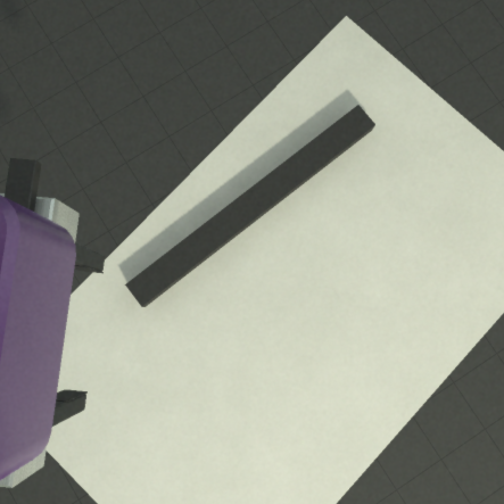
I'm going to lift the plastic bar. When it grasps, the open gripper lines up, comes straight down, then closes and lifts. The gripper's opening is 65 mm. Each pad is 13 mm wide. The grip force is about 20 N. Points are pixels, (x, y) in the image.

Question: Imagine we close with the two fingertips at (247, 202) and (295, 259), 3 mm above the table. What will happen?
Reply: A finger hits the plastic bar on the way in.
